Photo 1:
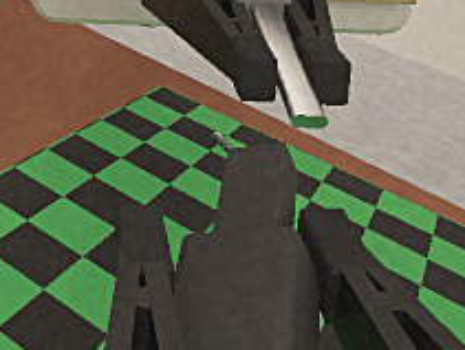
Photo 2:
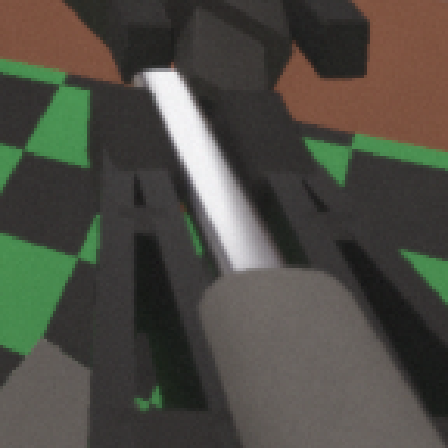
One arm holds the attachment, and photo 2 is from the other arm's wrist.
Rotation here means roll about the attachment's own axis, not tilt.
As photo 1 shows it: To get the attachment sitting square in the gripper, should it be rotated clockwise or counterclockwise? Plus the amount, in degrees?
clockwise, 26°
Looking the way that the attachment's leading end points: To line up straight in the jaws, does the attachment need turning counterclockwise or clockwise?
clockwise
